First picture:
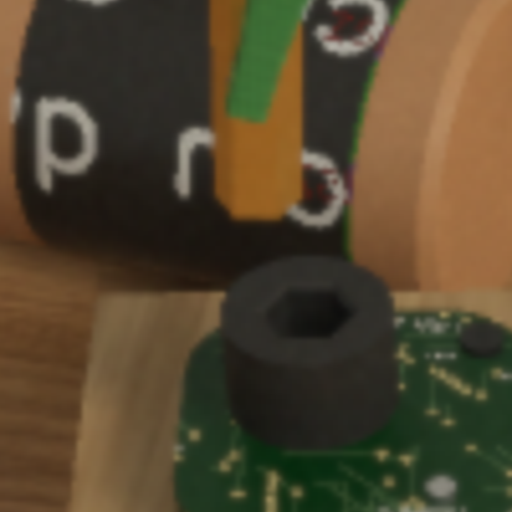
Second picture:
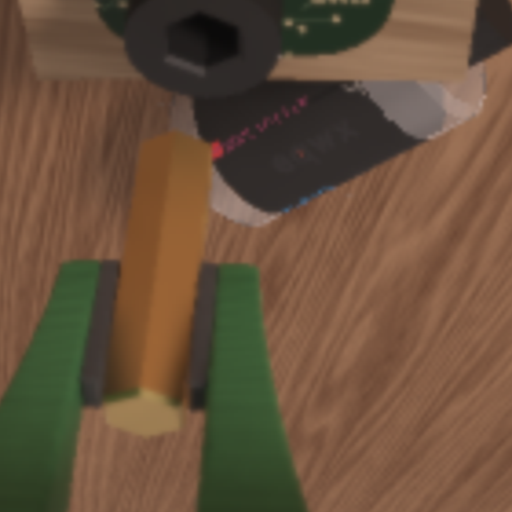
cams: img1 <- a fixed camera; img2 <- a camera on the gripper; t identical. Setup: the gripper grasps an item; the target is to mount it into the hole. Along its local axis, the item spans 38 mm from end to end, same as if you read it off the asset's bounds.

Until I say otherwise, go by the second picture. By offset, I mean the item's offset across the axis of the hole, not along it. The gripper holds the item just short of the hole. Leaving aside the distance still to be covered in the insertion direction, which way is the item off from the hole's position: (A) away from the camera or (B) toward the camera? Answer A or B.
A
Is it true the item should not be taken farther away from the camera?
Yes
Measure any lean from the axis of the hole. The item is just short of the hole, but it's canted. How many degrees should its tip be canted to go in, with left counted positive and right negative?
+2°
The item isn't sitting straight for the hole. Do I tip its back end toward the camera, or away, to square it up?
Away
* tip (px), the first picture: (258, 199)
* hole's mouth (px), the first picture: (307, 309)
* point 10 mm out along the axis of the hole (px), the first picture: (302, 241)
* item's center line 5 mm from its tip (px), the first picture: (258, 163)
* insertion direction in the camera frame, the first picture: [-0.04, 0.73, 0.68]
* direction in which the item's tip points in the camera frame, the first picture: [-0.10, 0.75, 0.65]
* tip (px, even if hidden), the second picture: (178, 154)
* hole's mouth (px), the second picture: (202, 44)
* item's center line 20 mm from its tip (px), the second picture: (160, 283)
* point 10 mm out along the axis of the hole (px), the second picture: (197, 102)
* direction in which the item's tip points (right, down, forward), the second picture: [0.06, -0.80, 0.59]
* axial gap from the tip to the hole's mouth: 14 mm
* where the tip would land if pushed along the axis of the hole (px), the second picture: (185, 70)
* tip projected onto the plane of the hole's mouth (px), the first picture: (267, 297)
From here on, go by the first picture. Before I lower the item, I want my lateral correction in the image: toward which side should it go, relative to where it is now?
The right.
